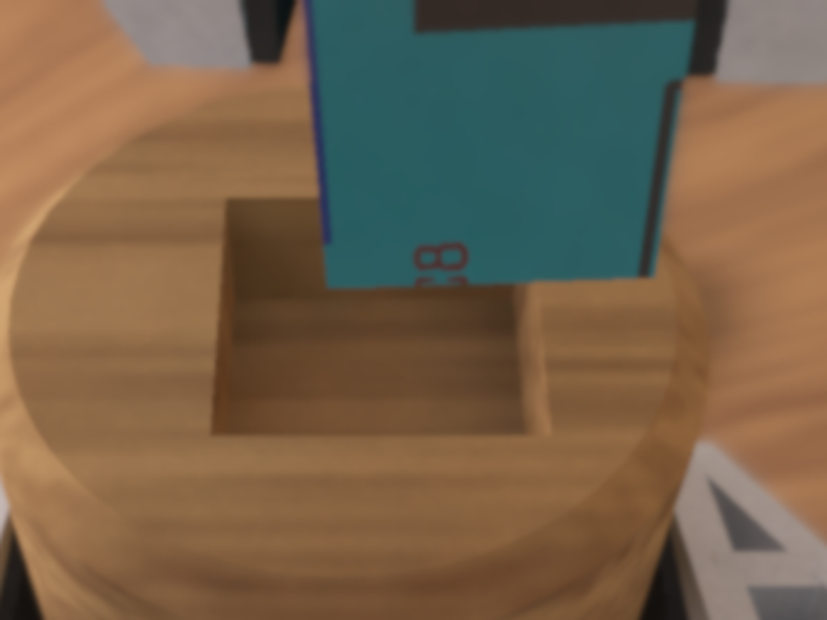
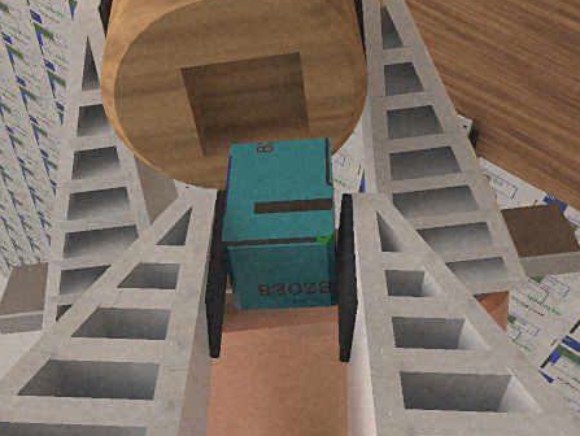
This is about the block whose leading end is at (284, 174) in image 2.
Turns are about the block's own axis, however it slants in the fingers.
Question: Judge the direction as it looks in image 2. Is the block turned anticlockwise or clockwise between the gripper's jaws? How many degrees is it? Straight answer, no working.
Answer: 7° anticlockwise
